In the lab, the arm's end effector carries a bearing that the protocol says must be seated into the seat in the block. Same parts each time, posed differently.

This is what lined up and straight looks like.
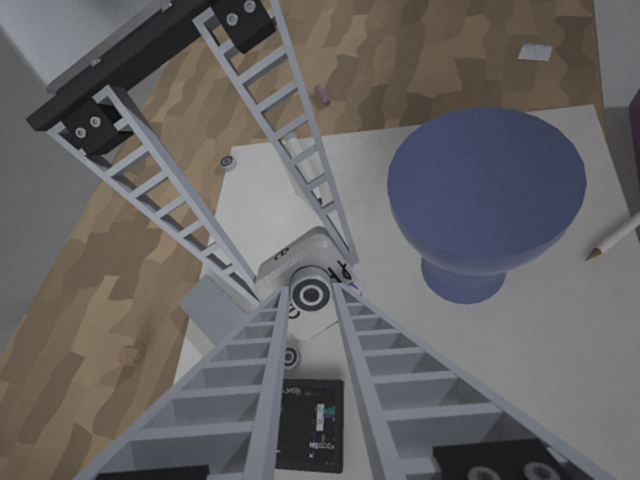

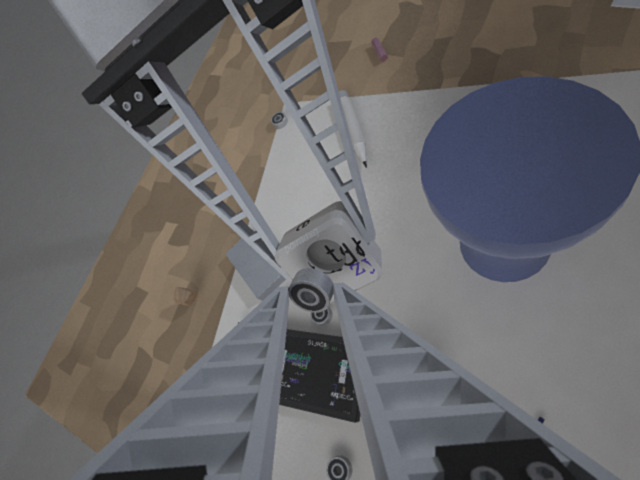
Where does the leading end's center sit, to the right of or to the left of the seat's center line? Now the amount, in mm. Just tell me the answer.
Left, 2.5 mm
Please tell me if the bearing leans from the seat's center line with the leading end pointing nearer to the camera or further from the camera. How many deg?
Nearer, 10 degrees
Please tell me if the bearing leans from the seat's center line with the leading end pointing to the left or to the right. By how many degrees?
Right, 10 degrees
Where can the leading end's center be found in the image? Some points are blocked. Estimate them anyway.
(314,284)
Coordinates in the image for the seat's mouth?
(325,257)

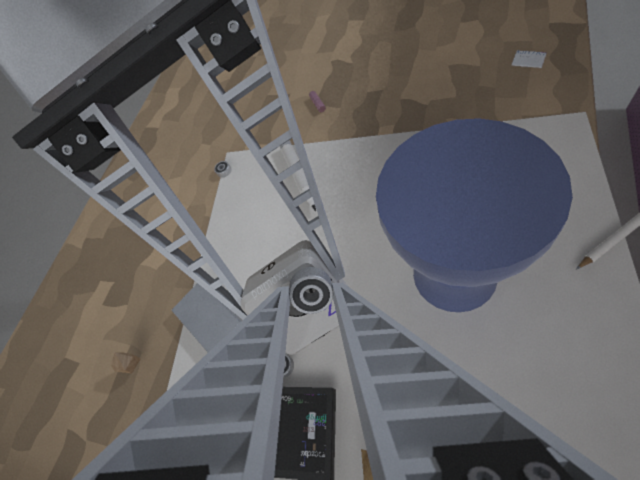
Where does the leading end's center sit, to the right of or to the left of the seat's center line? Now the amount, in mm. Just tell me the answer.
Right, 6.5 mm
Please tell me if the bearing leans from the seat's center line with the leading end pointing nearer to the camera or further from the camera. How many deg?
0 degrees
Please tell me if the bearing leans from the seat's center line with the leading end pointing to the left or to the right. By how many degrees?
0 degrees
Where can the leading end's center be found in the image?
(310,286)
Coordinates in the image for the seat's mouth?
(296,298)

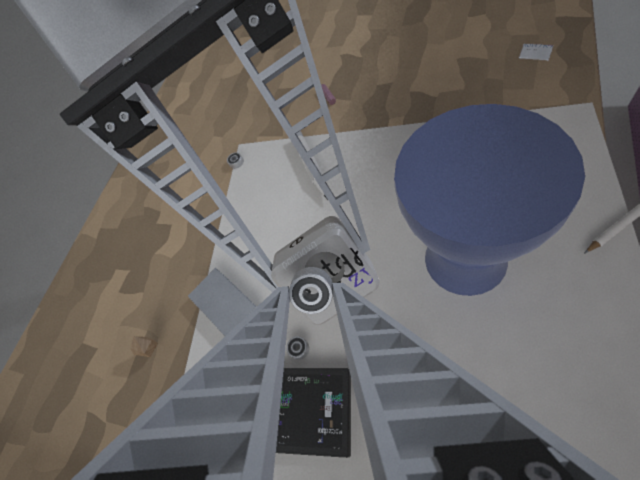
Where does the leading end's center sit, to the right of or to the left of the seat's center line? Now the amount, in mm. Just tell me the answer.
Left, 6.4 mm
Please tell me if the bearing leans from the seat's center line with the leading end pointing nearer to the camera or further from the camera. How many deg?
Further, 6 degrees
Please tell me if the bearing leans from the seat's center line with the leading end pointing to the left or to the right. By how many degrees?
Right, 6 degrees
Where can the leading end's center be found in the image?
(312,286)
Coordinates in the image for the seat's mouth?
(324,270)

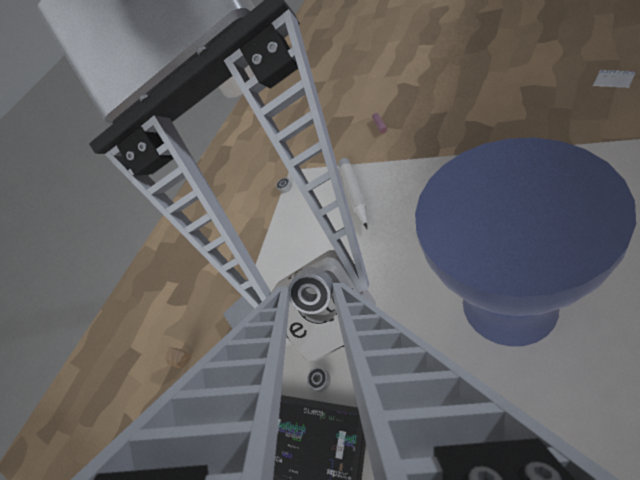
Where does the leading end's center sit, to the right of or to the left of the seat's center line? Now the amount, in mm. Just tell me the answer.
Left, 4.6 mm
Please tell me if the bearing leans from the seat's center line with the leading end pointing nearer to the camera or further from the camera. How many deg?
Further, 1 degree
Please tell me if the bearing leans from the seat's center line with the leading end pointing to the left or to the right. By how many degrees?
Right, 2 degrees
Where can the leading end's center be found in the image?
(312,286)
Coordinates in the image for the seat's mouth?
(317,305)

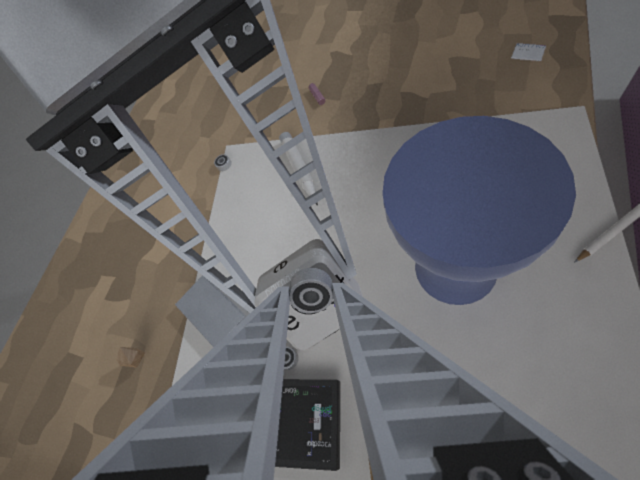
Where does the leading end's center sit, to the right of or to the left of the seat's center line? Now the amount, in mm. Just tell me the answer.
Right, 1.3 mm
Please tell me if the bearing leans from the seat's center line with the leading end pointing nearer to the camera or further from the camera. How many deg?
Nearer, 9 degrees
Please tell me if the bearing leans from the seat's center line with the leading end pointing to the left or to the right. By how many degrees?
Right, 4 degrees
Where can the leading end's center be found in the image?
(311,284)
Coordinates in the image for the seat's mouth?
(309,297)

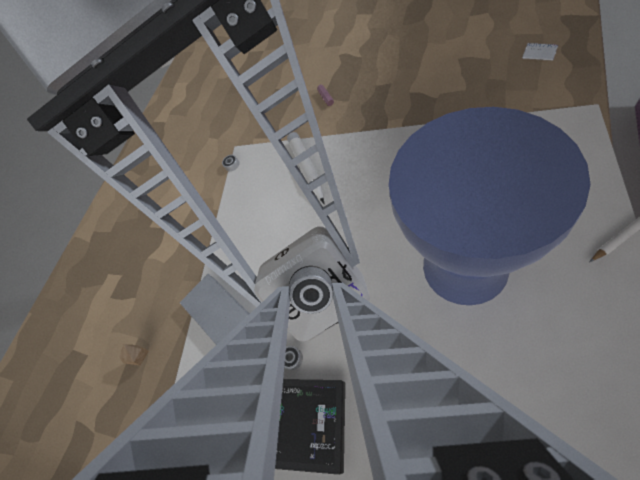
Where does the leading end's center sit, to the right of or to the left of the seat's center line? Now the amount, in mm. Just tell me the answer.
0.0 mm
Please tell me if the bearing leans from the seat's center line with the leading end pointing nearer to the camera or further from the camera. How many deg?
0 degrees
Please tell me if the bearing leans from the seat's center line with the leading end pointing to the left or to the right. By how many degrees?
Left, 1 degree
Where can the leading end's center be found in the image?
(310,286)
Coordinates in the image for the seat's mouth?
(310,284)

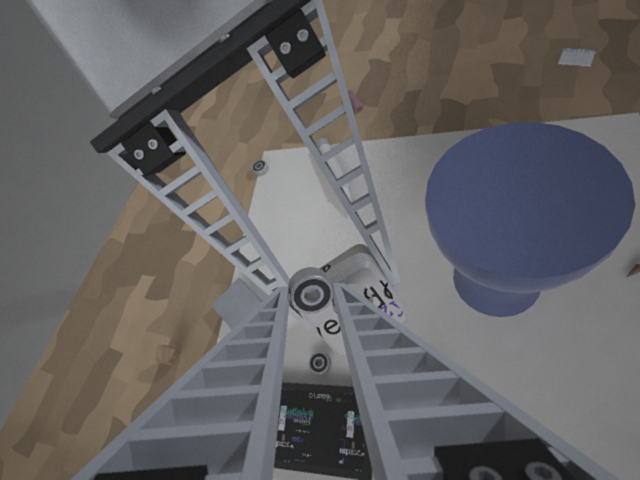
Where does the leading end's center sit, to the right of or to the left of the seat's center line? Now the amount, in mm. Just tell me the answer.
Left, 18.9 mm
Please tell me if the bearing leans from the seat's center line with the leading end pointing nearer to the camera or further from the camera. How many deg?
Nearer, 1 degree
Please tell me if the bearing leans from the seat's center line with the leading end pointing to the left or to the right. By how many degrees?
Left, 12 degrees
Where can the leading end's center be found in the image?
(309,285)
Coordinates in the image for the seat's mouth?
(352,302)
